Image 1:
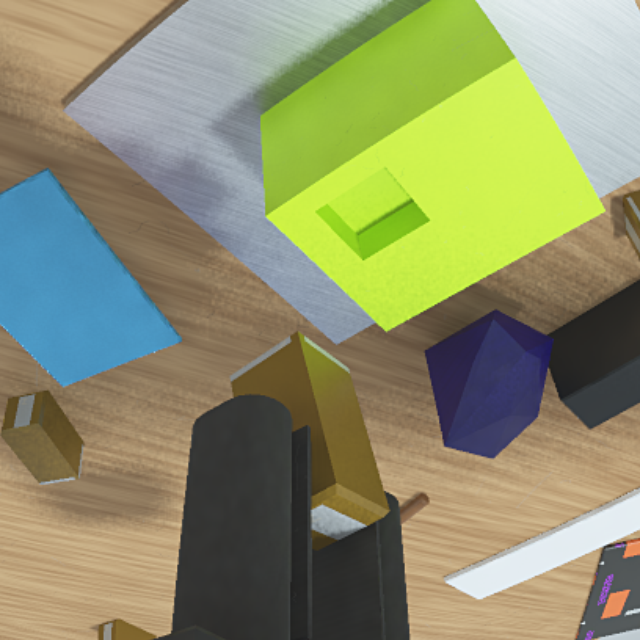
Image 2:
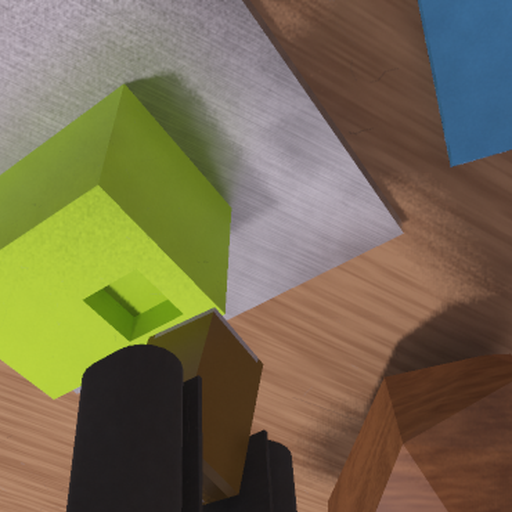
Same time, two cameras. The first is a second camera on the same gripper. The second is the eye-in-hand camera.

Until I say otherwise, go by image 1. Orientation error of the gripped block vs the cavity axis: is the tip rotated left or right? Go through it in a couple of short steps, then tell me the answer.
Tip at (288, 367)
30 mm back along its center line: (324, 518)
If it were straight, that would be at (300, 515)
The difference has a component of 22.8 px right
At about 6.55 px/mm, that's 22.8 / 6.55 = 3.5 mm
Its tail end leans asin(3.5 / 30) = 7° that way, so its tip points left
Answer: left
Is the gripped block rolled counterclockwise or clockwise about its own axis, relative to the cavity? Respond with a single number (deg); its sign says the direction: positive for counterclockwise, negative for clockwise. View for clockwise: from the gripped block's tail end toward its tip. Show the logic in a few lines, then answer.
Across its tip, its midline runs from (260, 385) to (318, 348)
Matched to the cavity, that would run from (260, 385) to (318, 348)
So it's rolled about 0°
Answer: 0
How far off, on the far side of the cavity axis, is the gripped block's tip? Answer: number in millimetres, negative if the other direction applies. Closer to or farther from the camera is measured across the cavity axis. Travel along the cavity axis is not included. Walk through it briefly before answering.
Image 1: tip at (288, 367), cavity at (373, 215)
Image 2: tip at (207, 346), cavity at (133, 307)
Let g be the gap along the axis, d the offset away from image 1's camera, and s the offset to the right in image 1
s ≈ -19.0 mm
In image 1 it looks 22.4 mm out along the axis: 0.61 g + 0.79 d + 0.09 s = 22.4
In image 2 it looks 4.7 mm out along the axis: 0.7 g - 0.68 d + 0.22 s = 4.7
Solving: g = 24.2 mm, d = 11.8 mm
Answer: 11.8
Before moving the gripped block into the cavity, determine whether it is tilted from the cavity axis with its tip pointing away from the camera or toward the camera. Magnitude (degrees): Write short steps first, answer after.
If it were straight, the gripped block would be seen about 48° from end-on
It's seen about 52° from end-on
Its tail end leans 52 - 48 = 4° away from the camera, so its tip points toward the camera
Answer: toward, 4 degrees
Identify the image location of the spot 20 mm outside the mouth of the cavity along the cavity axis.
(389, 287)
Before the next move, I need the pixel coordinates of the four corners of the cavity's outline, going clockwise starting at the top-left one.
(314, 211), (385, 166), (430, 220), (363, 260)
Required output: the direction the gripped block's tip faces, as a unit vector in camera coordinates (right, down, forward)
[-0.19, -0.81, 0.55]
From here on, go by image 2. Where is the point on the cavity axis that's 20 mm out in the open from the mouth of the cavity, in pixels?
(120, 376)
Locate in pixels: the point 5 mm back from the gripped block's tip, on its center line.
(201, 365)
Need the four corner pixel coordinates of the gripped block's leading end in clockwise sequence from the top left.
(157, 335), (214, 309), (256, 358), (200, 381)
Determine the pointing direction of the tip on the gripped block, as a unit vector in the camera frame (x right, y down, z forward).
[0.19, -0.70, 0.69]
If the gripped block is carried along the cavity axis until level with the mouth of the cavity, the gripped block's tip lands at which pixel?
(213, 260)
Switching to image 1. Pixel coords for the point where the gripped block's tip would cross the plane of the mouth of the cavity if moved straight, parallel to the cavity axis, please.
(282, 276)
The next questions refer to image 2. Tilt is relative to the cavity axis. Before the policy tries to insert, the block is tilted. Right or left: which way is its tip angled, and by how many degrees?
Right, 8 degrees
